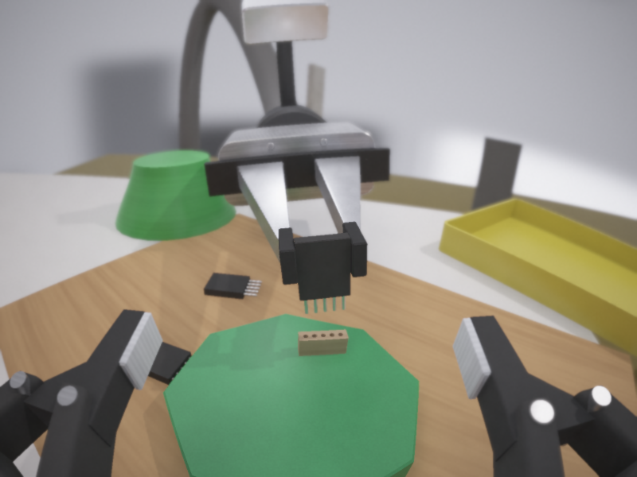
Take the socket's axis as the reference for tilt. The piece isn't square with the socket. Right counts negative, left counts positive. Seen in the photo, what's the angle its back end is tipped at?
6°
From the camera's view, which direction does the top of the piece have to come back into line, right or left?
Right
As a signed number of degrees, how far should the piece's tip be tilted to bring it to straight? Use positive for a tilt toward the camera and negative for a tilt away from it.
+2°
